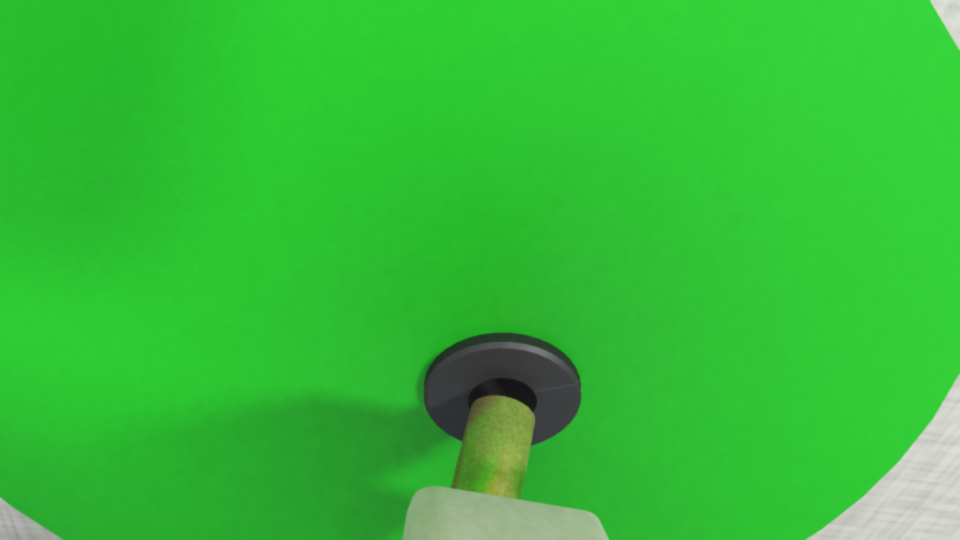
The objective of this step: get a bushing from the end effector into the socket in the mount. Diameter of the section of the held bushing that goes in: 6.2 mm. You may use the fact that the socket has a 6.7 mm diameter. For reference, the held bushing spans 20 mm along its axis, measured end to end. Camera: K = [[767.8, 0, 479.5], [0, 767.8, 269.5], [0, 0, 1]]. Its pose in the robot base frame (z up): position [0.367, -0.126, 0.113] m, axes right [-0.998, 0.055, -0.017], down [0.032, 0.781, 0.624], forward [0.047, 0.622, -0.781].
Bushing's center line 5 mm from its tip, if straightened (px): (503, 458)
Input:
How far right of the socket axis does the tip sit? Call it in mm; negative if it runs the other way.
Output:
0.0
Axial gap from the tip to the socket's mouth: 1.7 mm
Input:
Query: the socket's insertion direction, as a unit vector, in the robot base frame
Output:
[0.00, 0.00, -1.00]
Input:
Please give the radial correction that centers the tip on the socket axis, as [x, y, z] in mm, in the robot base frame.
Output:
[0.0, 0.1, 0.0]
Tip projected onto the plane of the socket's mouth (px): (502, 401)
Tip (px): (502, 415)
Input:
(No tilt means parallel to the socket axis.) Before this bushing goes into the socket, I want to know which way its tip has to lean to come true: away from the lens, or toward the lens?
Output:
Away from the lens
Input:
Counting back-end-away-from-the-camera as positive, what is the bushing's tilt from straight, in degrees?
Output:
7 degrees
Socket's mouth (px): (502, 402)
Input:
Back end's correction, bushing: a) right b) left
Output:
a
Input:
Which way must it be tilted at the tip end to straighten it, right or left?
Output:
left
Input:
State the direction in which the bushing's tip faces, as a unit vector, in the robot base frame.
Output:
[-0.20, -0.11, -0.97]
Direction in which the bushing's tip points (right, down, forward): [0.21, -0.70, 0.68]
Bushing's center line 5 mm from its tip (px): (492, 461)
